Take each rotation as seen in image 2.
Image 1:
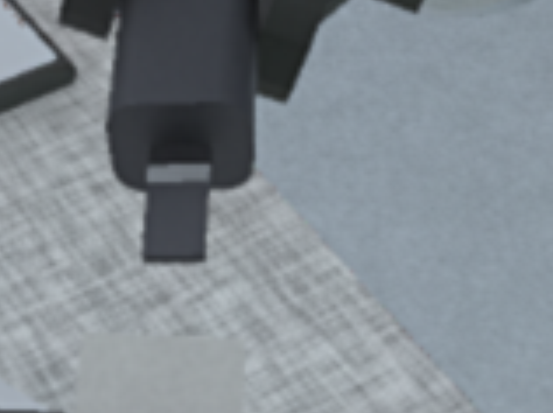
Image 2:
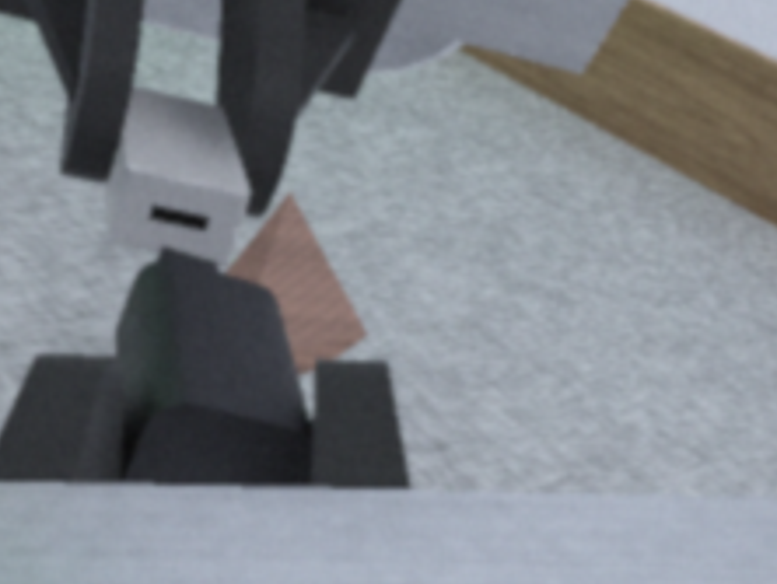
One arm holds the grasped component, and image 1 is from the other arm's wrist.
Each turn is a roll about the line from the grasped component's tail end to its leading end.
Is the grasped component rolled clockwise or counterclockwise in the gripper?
Clockwise
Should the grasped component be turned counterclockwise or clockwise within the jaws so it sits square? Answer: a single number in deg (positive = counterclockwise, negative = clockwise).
20.3
